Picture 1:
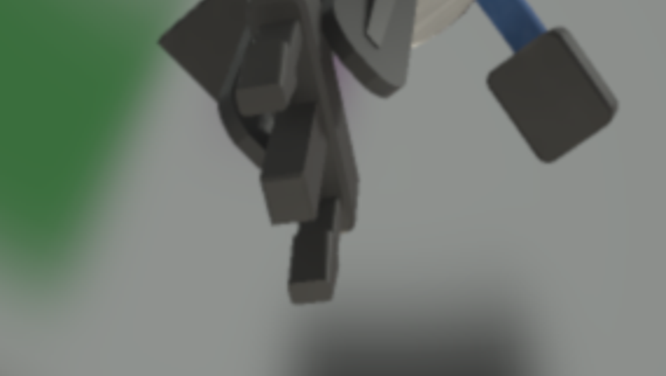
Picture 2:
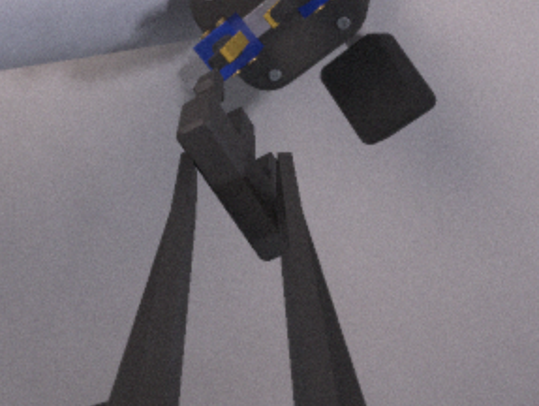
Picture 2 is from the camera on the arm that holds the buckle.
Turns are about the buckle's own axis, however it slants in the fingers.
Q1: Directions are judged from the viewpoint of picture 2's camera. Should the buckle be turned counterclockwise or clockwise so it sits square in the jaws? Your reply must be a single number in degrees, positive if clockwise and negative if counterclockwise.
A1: 30
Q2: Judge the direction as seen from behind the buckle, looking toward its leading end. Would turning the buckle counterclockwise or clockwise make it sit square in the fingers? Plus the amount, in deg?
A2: Clockwise, 30°
